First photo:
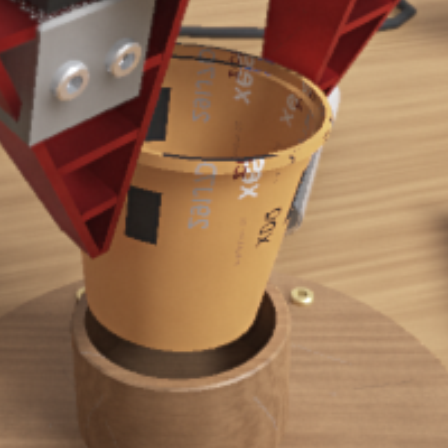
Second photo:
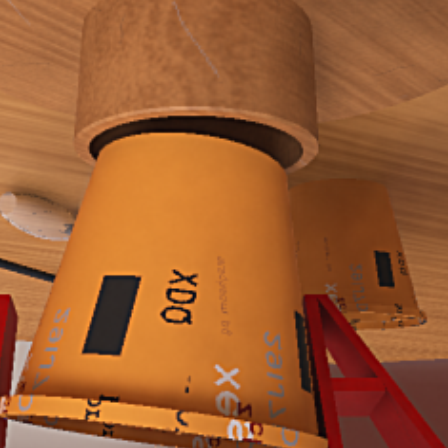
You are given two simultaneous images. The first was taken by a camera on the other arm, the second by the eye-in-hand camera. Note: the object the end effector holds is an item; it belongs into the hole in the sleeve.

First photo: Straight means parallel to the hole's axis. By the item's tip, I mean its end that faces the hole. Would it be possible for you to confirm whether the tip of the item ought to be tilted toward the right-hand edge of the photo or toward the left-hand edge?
It ought to be tilted toward the right-hand edge.

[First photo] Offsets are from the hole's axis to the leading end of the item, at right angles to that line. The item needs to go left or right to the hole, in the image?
Right

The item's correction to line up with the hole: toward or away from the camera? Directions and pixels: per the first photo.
Toward
